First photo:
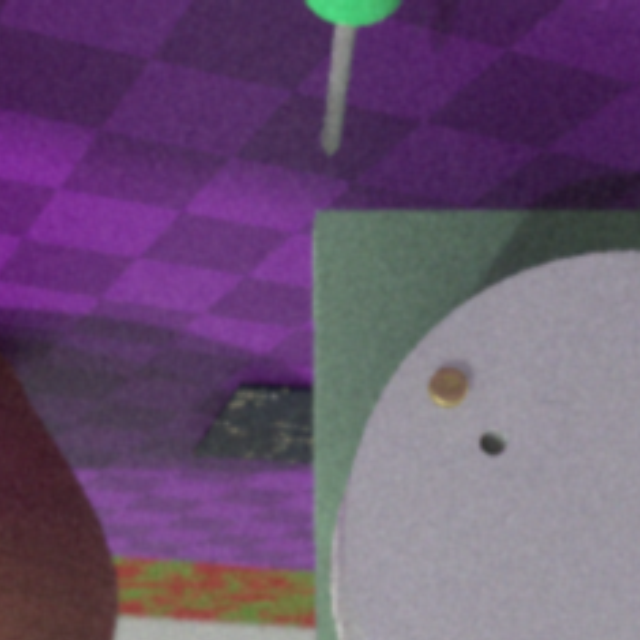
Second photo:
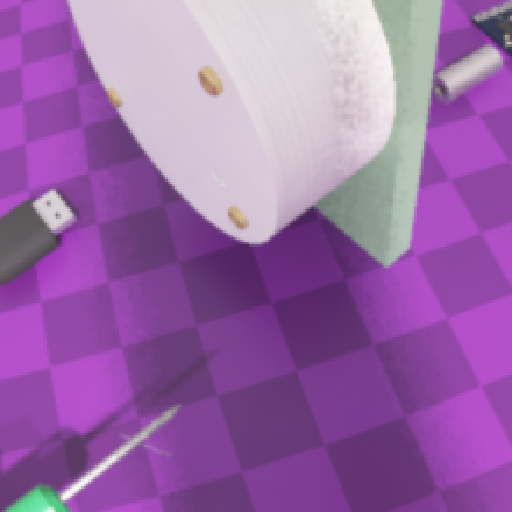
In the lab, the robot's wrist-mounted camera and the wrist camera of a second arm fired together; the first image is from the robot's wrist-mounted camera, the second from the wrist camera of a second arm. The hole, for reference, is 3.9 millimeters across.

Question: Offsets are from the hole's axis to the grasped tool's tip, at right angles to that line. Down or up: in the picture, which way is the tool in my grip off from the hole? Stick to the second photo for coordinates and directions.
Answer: down

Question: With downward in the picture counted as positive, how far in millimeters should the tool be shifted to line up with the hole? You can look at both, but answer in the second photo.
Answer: -36 mm

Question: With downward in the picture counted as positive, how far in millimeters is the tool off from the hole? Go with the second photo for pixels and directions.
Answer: +36 mm
